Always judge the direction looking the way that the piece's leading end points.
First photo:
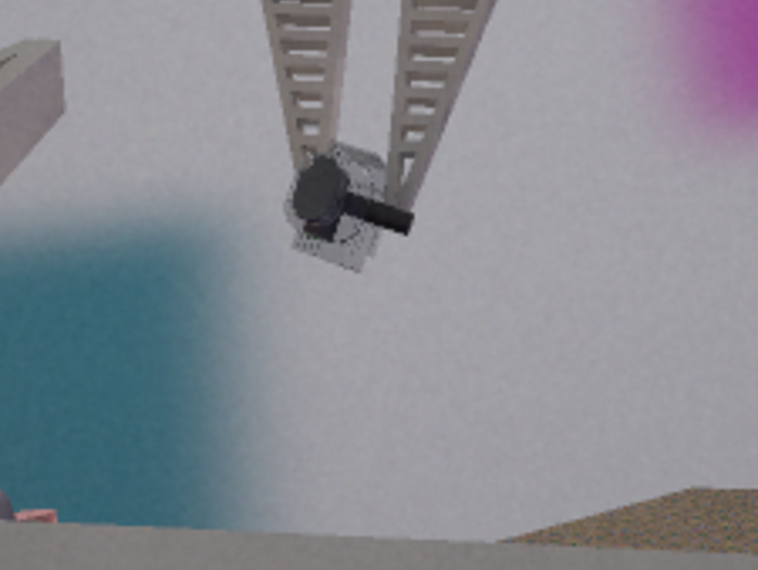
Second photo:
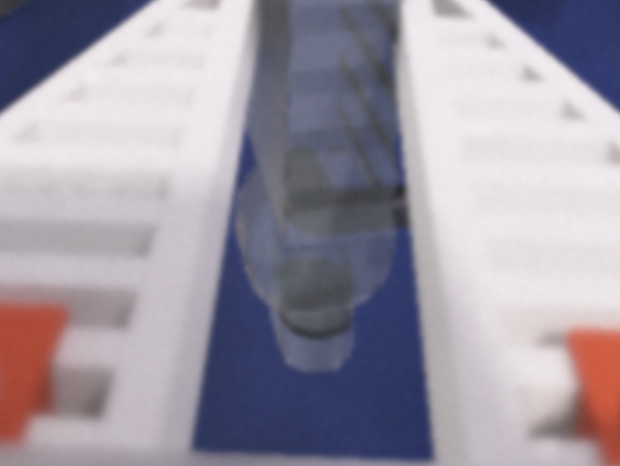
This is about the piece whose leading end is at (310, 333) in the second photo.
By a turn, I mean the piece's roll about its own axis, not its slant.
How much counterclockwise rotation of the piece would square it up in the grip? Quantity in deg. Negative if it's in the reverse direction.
-14

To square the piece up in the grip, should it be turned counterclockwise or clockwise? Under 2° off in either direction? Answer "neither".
Clockwise
